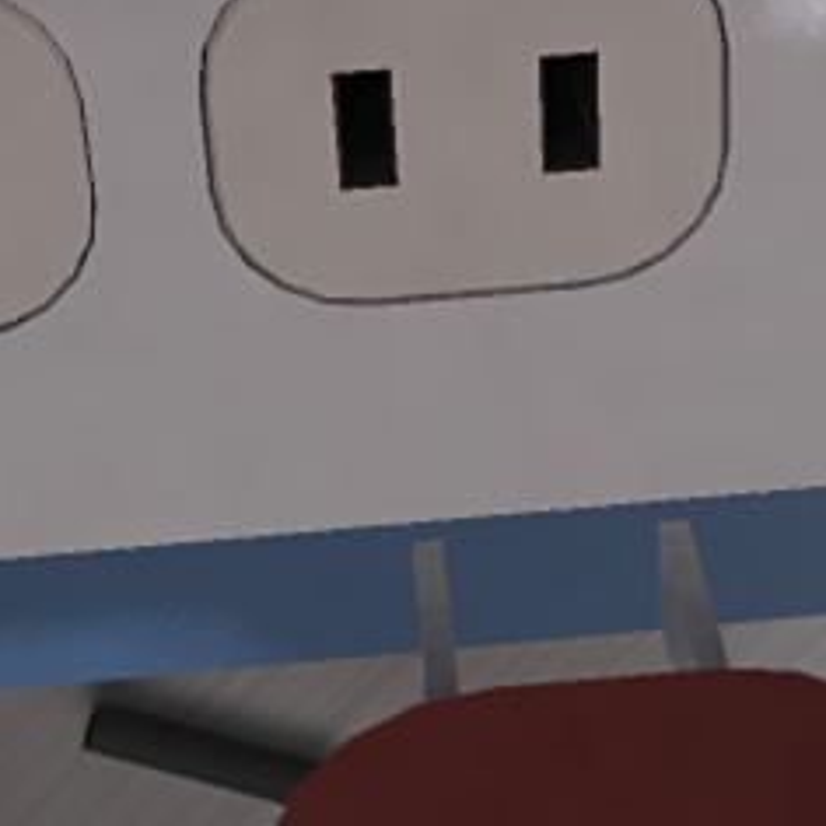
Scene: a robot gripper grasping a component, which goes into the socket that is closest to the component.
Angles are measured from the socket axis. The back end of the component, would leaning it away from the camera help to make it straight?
Yes
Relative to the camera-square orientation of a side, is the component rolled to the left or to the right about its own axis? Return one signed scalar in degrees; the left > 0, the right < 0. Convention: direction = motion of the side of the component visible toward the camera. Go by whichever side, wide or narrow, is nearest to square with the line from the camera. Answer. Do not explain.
-6.9
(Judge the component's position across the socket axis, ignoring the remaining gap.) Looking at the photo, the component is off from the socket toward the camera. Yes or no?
No
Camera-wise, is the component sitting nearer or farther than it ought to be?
farther
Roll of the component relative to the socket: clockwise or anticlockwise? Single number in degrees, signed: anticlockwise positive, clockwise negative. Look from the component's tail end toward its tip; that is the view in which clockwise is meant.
-0.4
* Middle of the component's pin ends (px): (551, 575)
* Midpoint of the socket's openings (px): (467, 121)
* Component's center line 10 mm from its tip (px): (579, 728)
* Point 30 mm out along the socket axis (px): (527, 462)
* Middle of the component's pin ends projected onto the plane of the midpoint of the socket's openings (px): (498, 279)
